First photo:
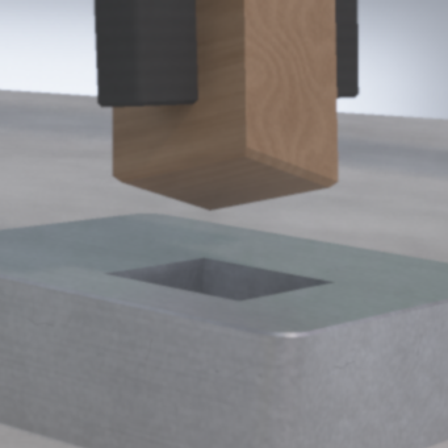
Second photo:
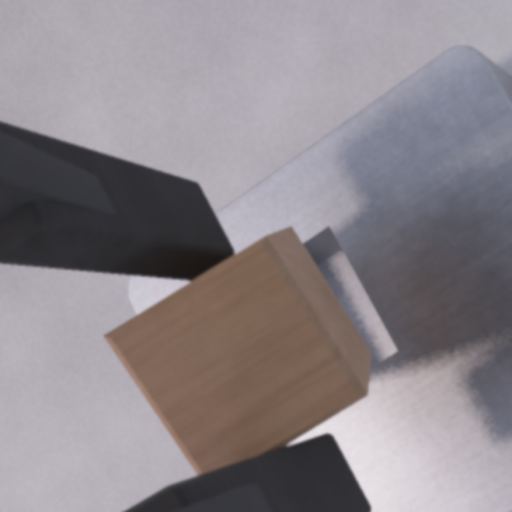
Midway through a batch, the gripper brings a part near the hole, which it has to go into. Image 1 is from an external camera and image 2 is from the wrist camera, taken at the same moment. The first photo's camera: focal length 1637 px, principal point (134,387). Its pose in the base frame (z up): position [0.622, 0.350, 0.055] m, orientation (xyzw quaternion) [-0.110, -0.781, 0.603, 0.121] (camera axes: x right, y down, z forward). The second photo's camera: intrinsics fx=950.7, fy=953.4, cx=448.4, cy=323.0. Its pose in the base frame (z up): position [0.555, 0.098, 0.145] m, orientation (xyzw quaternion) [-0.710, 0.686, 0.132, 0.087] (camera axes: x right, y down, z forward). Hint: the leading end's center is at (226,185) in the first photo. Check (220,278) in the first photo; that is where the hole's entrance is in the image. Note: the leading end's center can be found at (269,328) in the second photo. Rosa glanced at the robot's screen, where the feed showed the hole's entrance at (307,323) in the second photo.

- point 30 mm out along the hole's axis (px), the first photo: (237,34)
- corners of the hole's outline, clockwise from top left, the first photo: (103,273), (204,257), (335,282), (239,301)
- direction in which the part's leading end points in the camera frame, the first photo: [0.00, 0.99, -0.14]
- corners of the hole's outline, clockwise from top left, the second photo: (221,297), (329,225), (397,351), (286,418)
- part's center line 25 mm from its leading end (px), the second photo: (242,360)
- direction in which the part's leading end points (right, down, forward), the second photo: [-0.07, -0.14, 0.99]
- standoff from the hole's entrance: 11.7 mm
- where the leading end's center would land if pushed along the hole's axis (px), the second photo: (307,323)
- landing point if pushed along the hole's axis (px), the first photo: (219,277)
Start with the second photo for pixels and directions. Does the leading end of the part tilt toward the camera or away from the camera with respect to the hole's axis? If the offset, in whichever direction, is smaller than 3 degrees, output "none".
away
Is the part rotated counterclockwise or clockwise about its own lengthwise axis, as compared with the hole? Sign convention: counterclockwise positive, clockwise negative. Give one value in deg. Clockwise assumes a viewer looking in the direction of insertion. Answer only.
0.0
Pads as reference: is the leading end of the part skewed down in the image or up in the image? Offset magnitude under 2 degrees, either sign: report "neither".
up
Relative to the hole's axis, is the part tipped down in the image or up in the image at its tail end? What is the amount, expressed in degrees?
down, 7.2 degrees
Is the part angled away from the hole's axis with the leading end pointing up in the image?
yes
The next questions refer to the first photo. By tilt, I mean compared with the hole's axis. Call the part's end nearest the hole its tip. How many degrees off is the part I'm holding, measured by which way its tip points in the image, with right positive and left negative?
4.5°
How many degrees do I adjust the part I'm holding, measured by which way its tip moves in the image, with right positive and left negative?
-4.5°
